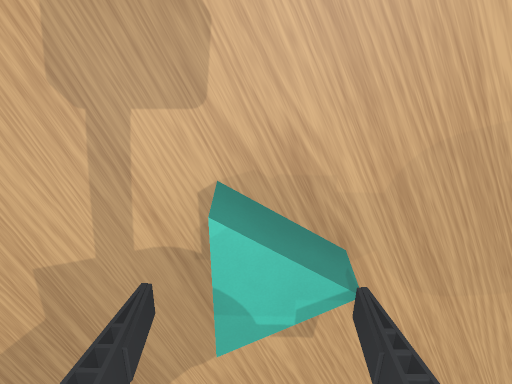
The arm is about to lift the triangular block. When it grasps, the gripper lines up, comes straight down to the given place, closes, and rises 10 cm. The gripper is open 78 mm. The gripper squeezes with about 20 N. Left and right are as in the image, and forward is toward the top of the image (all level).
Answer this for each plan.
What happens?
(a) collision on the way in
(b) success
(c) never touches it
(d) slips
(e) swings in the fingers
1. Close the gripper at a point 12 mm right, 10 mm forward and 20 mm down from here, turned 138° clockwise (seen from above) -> a
